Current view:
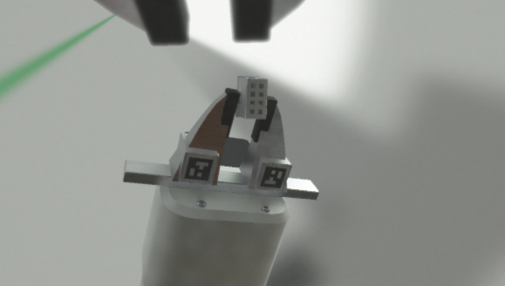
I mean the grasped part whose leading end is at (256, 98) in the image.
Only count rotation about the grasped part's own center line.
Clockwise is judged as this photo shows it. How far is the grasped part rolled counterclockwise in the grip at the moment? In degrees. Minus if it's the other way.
+8.7
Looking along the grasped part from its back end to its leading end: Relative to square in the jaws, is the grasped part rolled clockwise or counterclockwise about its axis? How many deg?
Clockwise, 8.7°
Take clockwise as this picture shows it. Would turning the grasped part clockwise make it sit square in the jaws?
Yes
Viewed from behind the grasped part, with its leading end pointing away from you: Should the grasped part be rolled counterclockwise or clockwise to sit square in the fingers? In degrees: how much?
Counterclockwise, 8.7°
